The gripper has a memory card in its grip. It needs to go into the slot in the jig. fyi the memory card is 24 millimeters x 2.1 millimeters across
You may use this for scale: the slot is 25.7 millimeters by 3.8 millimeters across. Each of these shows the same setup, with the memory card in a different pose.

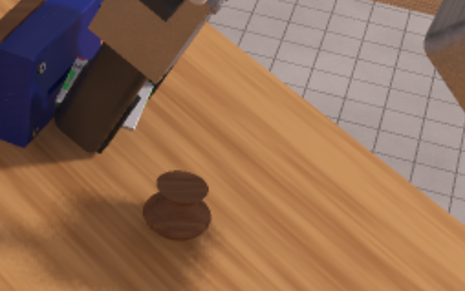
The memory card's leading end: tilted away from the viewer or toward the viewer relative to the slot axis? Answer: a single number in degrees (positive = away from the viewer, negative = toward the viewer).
-9
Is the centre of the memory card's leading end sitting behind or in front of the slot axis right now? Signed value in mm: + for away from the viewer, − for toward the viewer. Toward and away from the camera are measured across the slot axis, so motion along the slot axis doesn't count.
0
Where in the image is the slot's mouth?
(62, 78)

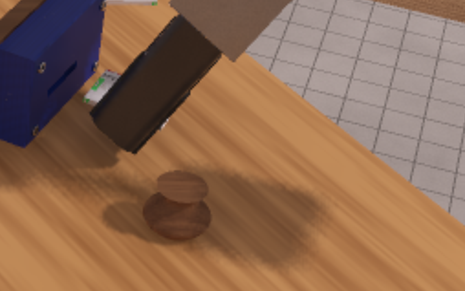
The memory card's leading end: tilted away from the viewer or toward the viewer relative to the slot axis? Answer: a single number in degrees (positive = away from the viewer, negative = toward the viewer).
-5
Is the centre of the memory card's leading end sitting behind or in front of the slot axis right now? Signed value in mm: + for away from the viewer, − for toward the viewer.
2
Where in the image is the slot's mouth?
(62, 78)

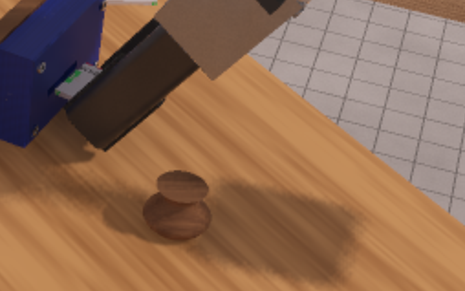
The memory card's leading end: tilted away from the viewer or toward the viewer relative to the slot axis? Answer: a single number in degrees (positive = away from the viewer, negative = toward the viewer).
3
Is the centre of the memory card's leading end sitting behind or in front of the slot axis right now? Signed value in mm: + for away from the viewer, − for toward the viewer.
2
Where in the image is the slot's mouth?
(62, 78)
